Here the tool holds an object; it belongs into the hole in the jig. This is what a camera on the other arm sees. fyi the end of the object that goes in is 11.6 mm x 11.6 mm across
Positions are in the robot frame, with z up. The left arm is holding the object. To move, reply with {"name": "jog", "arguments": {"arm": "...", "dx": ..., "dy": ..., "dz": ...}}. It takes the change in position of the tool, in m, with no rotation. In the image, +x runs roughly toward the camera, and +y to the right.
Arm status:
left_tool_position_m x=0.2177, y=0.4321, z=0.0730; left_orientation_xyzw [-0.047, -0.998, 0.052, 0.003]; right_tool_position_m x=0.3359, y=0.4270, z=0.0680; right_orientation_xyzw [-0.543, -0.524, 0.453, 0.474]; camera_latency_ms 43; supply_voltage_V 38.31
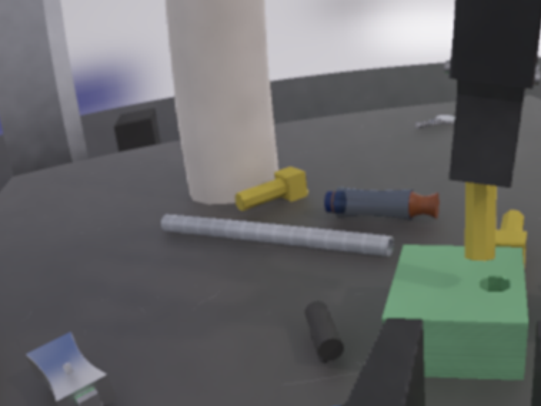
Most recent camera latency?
43 ms
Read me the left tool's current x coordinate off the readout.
0.2177
